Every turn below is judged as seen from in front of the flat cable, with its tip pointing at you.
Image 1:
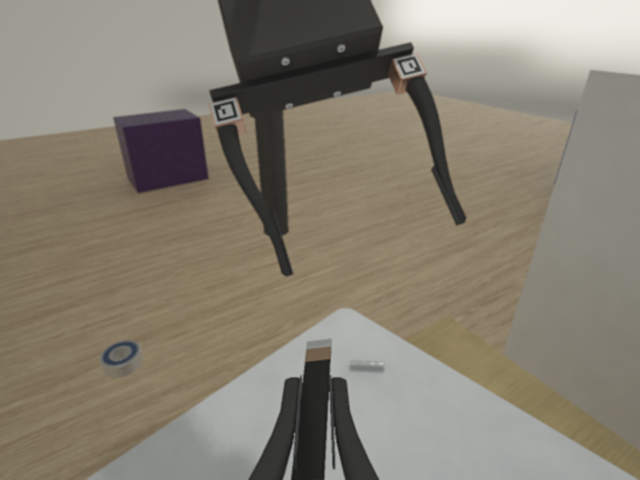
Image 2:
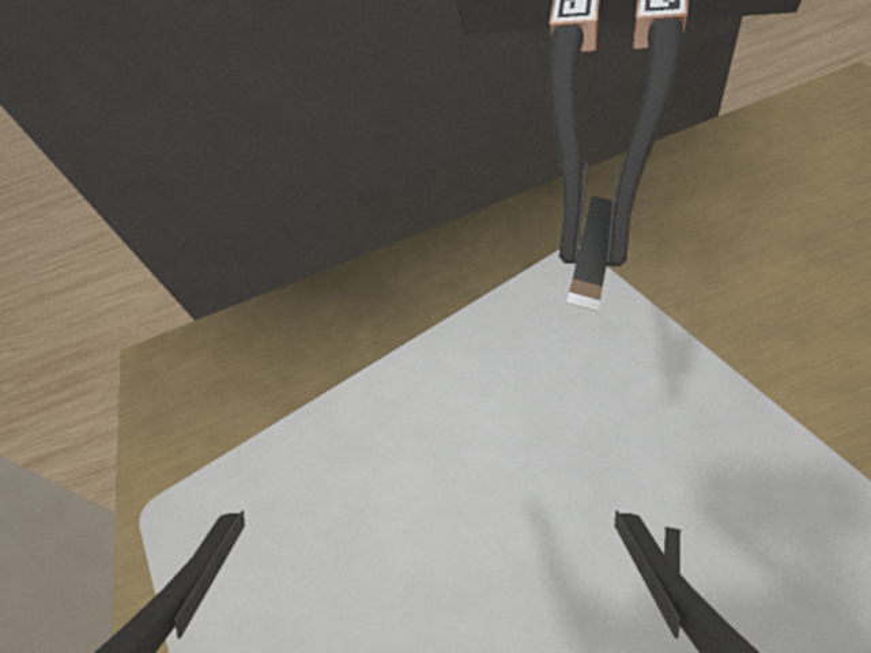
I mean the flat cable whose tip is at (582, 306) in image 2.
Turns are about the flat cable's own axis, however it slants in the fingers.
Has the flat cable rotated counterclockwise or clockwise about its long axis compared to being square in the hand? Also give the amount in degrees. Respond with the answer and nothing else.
13° clockwise
